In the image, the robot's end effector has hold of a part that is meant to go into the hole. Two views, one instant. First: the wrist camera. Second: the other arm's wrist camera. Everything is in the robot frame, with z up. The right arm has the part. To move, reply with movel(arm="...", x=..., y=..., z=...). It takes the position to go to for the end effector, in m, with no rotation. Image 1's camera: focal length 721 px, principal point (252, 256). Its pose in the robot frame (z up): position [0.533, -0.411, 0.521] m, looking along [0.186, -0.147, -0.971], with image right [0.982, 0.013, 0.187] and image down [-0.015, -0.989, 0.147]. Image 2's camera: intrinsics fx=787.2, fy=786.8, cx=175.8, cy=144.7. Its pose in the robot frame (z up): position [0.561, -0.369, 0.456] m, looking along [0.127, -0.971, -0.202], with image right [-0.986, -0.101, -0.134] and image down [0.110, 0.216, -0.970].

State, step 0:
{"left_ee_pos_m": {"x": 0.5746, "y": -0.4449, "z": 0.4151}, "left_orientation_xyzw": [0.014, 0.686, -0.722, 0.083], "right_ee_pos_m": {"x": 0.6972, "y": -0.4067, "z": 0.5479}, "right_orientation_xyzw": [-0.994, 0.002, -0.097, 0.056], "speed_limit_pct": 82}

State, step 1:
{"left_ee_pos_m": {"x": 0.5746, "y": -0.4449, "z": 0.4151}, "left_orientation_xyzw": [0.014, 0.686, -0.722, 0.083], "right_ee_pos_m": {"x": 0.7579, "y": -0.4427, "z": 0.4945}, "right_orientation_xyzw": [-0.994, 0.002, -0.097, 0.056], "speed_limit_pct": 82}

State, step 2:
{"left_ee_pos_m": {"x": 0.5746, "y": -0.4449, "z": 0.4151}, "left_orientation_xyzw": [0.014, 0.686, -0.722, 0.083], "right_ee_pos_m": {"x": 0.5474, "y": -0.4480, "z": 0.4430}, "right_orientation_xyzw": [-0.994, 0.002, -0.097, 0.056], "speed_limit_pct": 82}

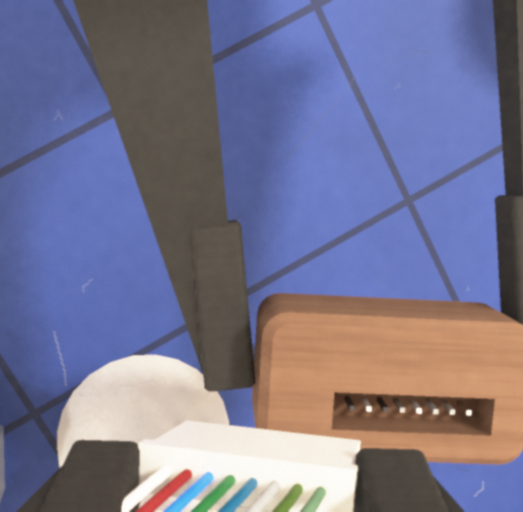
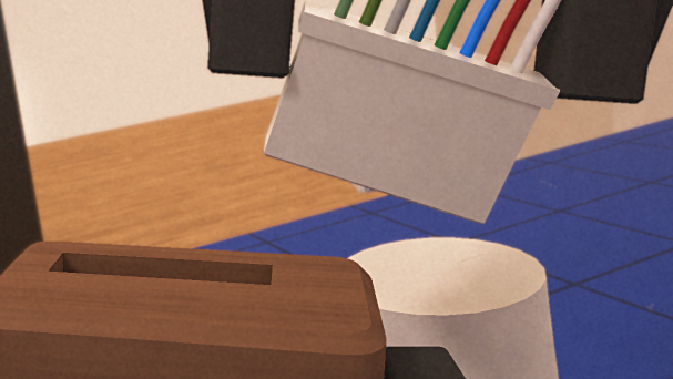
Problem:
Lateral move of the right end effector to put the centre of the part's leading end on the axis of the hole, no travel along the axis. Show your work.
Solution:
Now at {"x": 0.5474, "y": -0.4480, "z": 0.4430}
Move by {"x": 0.0214, "y": 0.0008, "z": 0.0030}
x: 0.5474 + 0.0214 = 0.5688
y: -0.4480 + 0.0008 = -0.4472
z: 0.4430 + 0.0030 = 0.4460
So: movel(arm="right", x=0.5688, y=-0.4472, z=0.4460)
